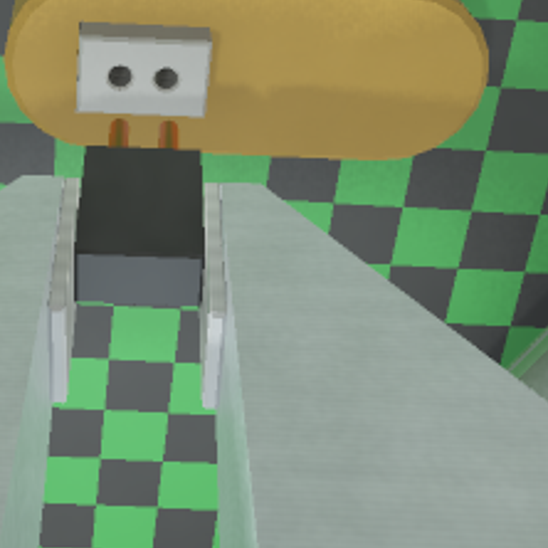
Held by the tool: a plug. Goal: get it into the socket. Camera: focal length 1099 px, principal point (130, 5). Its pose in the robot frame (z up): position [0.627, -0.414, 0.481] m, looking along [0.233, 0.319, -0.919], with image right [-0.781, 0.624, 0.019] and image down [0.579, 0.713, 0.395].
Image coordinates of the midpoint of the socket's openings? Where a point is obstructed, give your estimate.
(143, 78)
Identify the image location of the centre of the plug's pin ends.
(144, 127)
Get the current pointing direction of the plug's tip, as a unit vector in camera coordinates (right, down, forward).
[0.03, -0.49, 0.87]
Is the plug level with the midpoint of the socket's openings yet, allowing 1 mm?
No
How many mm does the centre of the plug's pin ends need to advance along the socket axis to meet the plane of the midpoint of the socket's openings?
7.8 mm
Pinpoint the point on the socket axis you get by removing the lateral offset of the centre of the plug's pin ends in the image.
(145, 113)
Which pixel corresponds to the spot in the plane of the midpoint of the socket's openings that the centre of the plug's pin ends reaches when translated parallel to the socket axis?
(141, 92)
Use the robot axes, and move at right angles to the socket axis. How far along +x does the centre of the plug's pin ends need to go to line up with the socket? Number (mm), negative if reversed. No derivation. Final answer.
-1.2
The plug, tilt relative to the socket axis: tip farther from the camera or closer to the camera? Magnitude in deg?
Closer, 6°
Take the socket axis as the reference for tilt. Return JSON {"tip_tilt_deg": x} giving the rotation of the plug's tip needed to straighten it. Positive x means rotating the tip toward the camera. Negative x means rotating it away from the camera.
{"tip_tilt_deg": -6}
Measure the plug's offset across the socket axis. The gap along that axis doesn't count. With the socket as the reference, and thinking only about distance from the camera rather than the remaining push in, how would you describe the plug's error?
Further from the camera than the target
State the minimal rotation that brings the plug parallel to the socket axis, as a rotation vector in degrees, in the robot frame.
[3, -6, 0]
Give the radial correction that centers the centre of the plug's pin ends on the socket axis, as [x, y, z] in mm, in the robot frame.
[-1.2, -1.2, 0.0]
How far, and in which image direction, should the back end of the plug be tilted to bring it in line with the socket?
3° to the right
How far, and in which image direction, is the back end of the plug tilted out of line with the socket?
3° to the left
